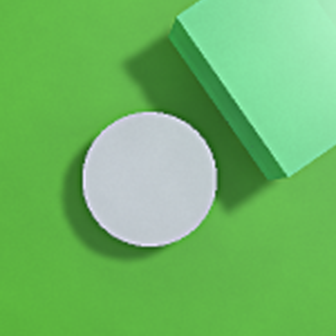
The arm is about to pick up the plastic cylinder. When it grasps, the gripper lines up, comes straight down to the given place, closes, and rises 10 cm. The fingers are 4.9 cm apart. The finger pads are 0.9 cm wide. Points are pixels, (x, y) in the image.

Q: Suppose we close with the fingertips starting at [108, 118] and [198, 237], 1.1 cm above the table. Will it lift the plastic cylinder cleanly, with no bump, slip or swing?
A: Yes
